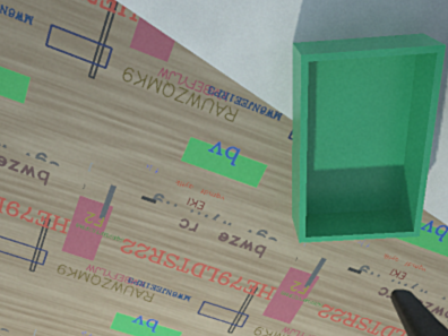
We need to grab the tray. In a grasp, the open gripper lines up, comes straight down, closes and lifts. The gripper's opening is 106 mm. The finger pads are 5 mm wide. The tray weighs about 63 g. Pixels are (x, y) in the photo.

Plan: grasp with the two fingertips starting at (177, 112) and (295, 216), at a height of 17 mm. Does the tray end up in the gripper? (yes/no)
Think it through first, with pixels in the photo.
Way in: a finger hits the tray at (299, 231).
Answer: no
